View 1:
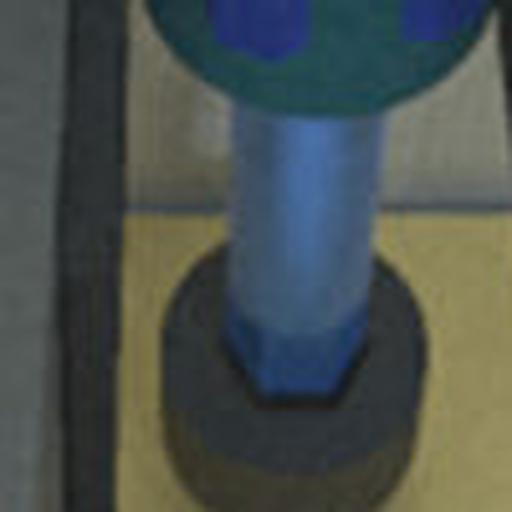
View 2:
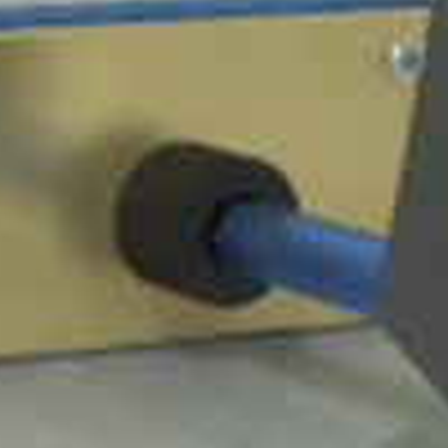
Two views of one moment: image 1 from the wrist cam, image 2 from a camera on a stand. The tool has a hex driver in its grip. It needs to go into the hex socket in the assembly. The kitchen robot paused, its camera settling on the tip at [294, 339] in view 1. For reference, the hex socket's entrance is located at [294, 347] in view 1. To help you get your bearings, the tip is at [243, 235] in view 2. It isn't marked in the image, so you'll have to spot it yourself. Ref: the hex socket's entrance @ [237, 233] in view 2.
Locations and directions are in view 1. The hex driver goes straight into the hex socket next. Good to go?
Yes. It's lined up and straight, so guide it straight in.

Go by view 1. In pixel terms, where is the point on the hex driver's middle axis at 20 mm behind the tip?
[304, 192]

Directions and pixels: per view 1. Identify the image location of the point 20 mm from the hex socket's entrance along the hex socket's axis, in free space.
[303, 200]

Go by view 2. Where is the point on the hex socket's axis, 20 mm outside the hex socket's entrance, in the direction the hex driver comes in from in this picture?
[358, 271]

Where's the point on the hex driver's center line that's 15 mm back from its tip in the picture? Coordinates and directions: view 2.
[333, 263]

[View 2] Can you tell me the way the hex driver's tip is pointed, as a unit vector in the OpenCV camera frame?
[-0.38, -0.22, 0.90]

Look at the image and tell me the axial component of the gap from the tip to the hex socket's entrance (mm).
1.1

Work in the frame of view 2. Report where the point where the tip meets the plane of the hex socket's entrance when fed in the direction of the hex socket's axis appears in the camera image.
[237, 233]

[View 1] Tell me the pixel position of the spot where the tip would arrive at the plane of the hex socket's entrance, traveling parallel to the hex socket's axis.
[294, 347]
